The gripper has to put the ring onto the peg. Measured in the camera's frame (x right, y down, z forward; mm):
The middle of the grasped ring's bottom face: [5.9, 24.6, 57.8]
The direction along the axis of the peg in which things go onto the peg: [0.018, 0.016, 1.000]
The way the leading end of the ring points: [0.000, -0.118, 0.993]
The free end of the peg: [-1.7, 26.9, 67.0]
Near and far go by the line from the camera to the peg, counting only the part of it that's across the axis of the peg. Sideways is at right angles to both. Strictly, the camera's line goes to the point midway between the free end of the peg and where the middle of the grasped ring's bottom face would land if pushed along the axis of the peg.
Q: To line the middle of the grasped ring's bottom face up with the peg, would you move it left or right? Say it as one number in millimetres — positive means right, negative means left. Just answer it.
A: -7.9

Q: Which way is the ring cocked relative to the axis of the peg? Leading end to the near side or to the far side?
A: near side

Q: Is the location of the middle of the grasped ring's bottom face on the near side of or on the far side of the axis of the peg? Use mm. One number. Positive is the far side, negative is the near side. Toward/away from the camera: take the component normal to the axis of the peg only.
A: -1.8

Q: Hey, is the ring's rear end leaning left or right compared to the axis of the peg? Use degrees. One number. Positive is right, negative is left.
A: +1
